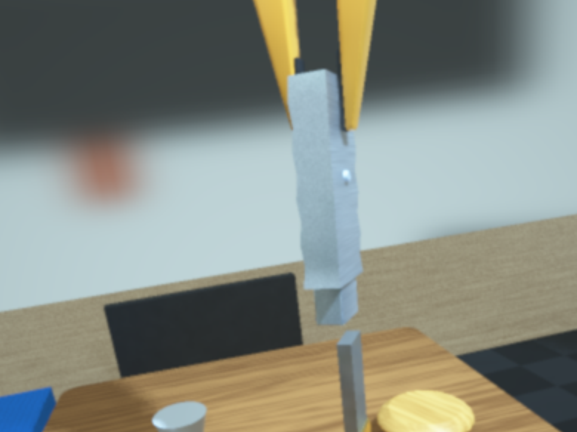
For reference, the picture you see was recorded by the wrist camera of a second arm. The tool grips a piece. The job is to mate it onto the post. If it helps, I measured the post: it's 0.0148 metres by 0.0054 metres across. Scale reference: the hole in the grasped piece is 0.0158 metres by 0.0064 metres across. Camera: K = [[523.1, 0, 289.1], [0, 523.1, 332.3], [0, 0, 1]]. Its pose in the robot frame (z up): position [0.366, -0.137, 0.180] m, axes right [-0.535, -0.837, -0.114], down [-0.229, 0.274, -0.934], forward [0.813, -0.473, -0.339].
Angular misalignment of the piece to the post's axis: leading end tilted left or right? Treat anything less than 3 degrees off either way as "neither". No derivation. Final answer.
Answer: neither
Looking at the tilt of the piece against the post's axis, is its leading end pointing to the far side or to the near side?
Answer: Near side
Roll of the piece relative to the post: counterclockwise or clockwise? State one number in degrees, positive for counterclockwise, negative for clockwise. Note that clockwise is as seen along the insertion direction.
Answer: -1
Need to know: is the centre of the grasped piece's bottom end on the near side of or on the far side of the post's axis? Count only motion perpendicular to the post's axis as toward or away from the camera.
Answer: Near side
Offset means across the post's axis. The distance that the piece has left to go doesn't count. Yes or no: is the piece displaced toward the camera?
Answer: Yes
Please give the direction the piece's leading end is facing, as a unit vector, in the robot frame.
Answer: [-0.04, 0.05, -1.00]
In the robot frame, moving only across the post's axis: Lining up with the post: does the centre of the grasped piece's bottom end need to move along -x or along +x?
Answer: +x
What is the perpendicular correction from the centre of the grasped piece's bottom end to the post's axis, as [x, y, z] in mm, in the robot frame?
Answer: [4.4, -7.4, 0.0]
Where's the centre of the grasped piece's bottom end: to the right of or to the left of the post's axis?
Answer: Left
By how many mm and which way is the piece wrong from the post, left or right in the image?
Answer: 3.3 mm left
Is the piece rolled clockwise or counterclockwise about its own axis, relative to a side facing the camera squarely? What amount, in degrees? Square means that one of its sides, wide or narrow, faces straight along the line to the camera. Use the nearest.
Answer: 18 degrees clockwise
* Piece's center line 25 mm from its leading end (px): (332, 247)
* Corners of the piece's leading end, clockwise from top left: (315, 325), (332, 311), (358, 311), (343, 326)
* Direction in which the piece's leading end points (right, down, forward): [0.10, 0.96, 0.28]
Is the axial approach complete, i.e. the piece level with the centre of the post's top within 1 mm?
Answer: No
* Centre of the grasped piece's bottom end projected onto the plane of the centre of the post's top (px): (340, 345)
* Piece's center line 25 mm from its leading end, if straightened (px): (331, 248)
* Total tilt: 4 degrees
